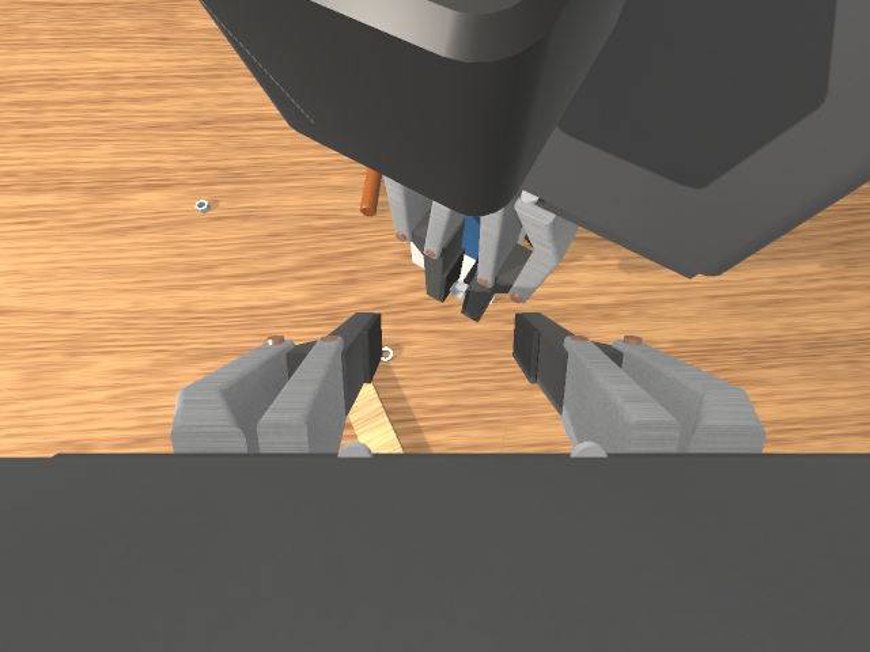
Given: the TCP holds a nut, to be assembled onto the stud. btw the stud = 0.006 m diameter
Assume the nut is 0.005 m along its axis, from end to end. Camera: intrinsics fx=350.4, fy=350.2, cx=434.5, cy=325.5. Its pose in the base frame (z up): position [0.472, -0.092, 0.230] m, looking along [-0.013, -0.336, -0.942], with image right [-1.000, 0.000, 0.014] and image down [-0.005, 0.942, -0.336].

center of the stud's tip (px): (467, 283)
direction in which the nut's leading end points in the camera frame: [0.50, -0.77, 0.40]
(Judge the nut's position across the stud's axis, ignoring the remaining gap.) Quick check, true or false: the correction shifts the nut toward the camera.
False
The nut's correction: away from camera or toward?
Away from the camera.
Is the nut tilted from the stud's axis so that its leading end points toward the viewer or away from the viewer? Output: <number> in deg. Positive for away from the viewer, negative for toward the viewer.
+6
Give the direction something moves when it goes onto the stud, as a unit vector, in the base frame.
[-0.52, -0.86, 0.00]
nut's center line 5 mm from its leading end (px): (458, 294)
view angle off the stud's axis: 64°
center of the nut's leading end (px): (462, 287)
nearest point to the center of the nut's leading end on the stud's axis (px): (461, 292)
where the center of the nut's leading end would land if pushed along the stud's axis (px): (468, 278)
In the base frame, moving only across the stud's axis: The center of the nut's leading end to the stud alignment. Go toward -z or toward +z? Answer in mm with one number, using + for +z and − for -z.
-6.3
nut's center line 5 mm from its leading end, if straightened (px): (458, 294)
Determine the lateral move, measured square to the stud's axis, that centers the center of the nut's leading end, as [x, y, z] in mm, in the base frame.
[0.0, 0.0, -6.3]
